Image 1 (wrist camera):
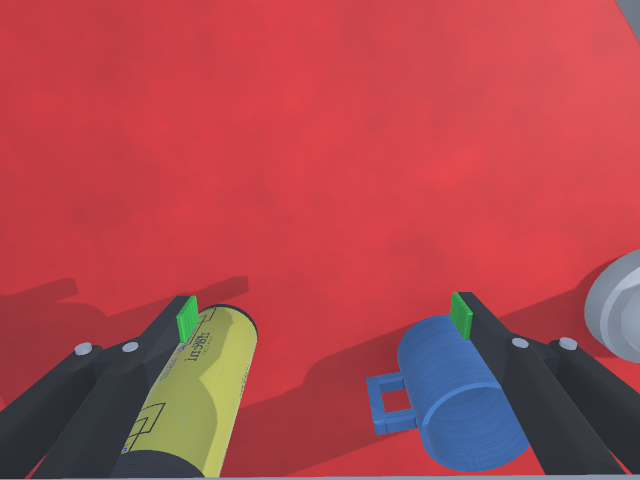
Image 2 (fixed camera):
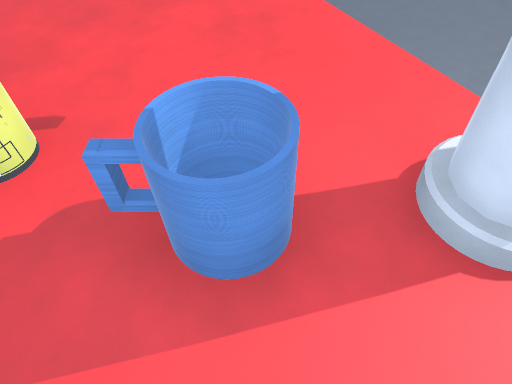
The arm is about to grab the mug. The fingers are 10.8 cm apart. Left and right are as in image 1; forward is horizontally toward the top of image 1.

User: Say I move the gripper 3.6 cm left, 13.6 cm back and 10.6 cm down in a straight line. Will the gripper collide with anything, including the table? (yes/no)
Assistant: yes
